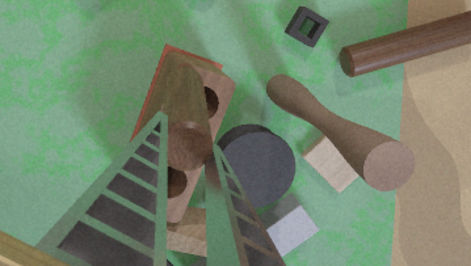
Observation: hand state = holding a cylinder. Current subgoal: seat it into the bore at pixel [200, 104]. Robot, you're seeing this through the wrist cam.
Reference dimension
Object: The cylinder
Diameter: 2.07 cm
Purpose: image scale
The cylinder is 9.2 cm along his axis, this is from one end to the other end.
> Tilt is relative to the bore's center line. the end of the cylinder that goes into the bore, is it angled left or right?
right
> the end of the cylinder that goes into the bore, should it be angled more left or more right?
left
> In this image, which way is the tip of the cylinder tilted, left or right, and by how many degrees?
Right, 9 degrees
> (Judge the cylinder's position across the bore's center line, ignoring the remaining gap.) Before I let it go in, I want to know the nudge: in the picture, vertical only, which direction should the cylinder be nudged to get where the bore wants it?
Down
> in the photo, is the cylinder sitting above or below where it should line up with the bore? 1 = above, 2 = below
1
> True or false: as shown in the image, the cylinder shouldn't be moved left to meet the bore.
True
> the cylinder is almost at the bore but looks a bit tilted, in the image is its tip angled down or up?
its tip is angled up.
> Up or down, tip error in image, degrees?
Up 2°
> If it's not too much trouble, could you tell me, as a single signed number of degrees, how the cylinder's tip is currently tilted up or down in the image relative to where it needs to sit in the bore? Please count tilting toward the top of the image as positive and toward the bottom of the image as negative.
+2°
